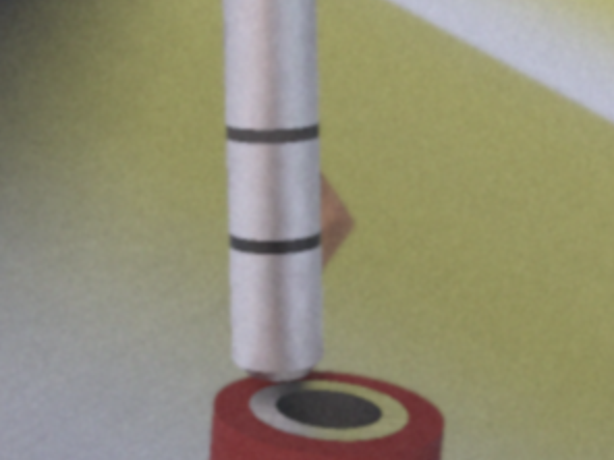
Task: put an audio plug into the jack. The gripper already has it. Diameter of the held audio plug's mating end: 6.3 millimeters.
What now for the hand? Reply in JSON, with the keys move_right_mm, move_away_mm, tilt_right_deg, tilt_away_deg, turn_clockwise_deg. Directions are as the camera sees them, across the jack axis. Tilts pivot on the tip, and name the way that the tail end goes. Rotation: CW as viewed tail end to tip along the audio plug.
{"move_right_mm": 3.6, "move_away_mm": -5.8, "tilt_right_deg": 6, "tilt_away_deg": 0, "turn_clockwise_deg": 0}
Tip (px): [278, 370]
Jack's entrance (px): [328, 409]
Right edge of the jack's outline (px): [382, 414]
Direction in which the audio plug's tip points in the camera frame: [0.02, 1.00, 0.10]
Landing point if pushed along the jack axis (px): [277, 375]
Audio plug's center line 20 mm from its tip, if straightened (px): [300, 87]
